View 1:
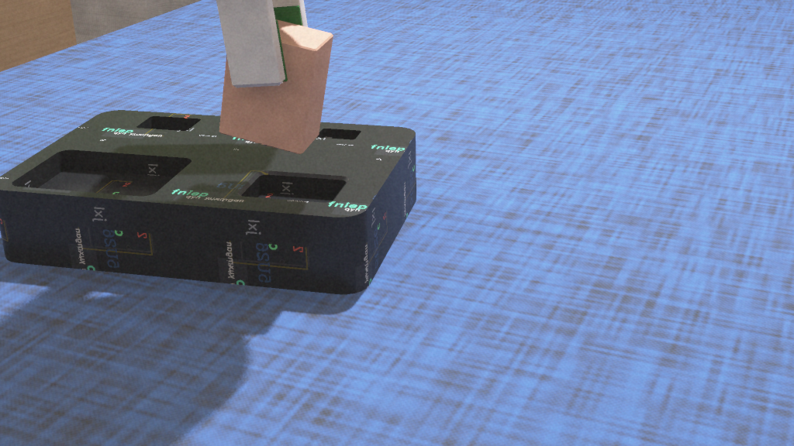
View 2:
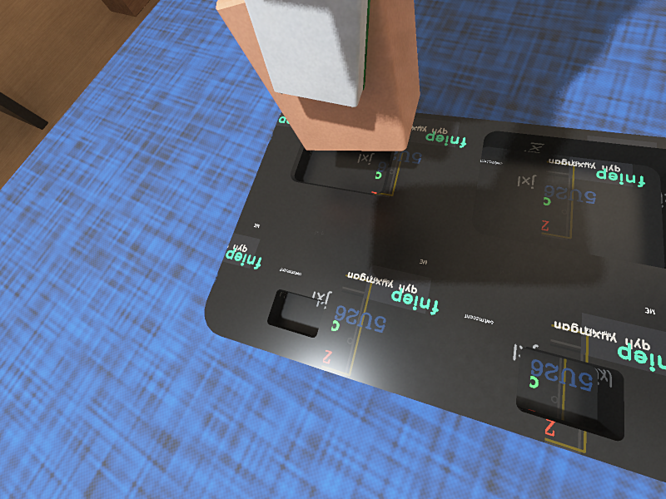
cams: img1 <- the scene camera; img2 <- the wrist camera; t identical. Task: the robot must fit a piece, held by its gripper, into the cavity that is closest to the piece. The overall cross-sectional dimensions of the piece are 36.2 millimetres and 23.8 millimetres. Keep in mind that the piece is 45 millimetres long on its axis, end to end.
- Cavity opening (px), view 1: (294, 185)
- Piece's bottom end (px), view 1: (269, 134)
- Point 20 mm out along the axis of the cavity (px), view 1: (291, 141)
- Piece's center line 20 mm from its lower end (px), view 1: (275, 89)
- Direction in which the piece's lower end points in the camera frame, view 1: [-0.17, 0.87, 0.47]
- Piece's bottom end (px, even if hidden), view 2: (360, 123)
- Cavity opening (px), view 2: (342, 158)
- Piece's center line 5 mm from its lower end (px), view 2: (356, 111)
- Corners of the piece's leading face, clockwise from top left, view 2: (324, 101), (418, 94), (404, 150), (306, 149)
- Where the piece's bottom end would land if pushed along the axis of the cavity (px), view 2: (363, 162)
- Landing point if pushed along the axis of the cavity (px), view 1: (273, 184)
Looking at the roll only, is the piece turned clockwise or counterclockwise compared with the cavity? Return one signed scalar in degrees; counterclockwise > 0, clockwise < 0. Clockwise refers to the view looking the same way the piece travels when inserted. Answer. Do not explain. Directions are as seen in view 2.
0
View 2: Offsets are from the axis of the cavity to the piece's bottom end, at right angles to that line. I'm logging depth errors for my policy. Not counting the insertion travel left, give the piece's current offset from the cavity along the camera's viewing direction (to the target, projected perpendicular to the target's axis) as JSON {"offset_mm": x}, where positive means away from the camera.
{"offset_mm": -3.8}
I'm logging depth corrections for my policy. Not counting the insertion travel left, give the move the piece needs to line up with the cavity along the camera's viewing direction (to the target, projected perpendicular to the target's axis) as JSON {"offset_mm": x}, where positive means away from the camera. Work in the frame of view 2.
{"offset_mm": 3.8}
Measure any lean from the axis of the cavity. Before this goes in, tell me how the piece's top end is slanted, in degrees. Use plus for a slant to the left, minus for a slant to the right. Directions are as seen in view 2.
+10°
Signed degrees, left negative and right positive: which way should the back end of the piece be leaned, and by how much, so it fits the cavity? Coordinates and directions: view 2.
+10°
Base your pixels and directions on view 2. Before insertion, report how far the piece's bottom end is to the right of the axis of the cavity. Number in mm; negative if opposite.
8.6
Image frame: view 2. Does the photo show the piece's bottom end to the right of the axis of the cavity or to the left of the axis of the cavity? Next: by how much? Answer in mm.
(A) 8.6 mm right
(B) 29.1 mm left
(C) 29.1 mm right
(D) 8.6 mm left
A
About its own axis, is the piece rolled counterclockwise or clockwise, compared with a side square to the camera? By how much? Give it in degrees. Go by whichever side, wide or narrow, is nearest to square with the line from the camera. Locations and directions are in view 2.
Clockwise, 29 degrees
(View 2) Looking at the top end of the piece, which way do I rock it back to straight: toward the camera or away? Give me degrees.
Toward the camera, 6°
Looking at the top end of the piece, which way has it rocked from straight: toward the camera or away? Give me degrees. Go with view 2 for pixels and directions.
Away from the camera, 6°
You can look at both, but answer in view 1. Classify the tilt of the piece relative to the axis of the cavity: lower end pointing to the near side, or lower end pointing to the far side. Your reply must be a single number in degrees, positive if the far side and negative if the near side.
6
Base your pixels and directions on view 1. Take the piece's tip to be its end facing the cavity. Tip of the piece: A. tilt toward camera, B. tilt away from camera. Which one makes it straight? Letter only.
A
